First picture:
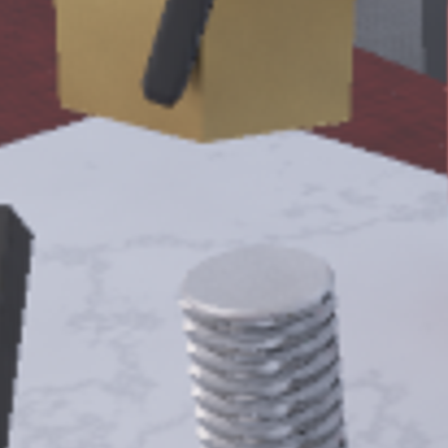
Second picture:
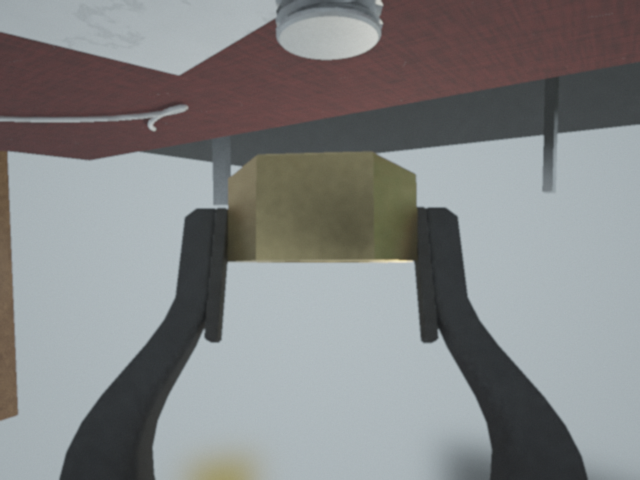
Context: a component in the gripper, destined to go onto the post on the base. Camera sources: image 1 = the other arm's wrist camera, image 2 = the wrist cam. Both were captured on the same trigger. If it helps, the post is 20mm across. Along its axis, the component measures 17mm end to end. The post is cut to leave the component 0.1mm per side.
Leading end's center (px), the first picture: (211, 88)
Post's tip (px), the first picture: (257, 276)
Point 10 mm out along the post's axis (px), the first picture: (249, 203)
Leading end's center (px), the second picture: (320, 175)
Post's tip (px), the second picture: (328, 40)
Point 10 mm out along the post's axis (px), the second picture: (328, 95)
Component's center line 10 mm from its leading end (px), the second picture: (320, 225)
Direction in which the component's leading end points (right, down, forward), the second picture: [0.00, -1.00, 0.06]
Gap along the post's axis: 24.4 mm
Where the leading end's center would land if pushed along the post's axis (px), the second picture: (320, 47)
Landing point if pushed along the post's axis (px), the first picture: (232, 272)
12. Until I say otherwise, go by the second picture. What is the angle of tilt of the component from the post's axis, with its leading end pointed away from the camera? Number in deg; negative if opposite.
+6
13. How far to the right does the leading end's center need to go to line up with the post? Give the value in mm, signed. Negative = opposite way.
+1.5
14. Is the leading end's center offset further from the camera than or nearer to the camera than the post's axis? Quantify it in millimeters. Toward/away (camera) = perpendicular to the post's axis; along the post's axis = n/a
3.3 mm further
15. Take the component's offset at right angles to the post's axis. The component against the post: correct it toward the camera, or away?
toward the camera
